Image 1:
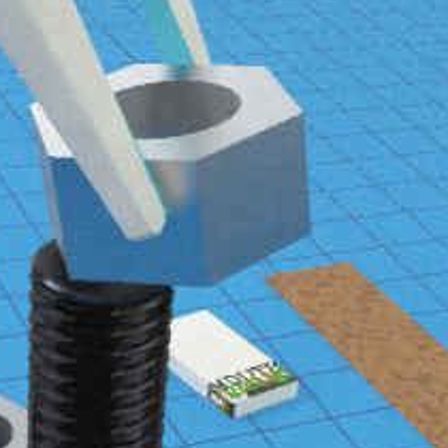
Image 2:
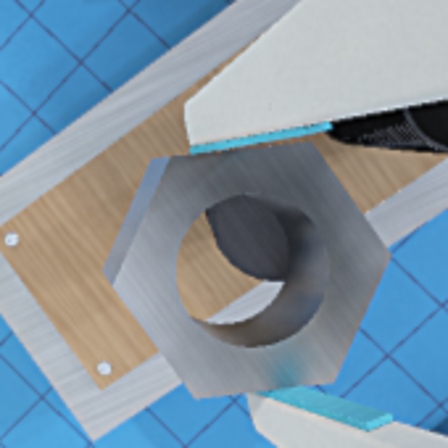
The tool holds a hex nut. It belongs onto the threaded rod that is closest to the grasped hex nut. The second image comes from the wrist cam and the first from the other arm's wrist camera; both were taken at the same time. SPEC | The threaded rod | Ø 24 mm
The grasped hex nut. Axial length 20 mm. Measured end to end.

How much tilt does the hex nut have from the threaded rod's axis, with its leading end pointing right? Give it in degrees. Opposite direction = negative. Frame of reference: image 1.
10
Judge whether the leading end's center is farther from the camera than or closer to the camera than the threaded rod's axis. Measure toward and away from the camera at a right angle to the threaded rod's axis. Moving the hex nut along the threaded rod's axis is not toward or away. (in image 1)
farther
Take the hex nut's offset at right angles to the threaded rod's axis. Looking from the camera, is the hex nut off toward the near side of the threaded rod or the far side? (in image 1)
Far side
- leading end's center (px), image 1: [177, 228]
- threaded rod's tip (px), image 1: [103, 261]
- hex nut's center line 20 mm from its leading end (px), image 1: [163, 111]
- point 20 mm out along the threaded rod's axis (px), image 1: [108, 147]
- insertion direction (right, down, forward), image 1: [-0.11, 0.83, 0.54]
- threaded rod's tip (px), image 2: [276, 221]
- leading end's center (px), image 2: [222, 257]
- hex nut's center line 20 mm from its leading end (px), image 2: [252, 270]
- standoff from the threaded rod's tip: 6.2 mm
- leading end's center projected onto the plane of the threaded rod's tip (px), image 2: [221, 252]
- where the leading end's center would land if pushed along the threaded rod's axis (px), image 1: [175, 262]
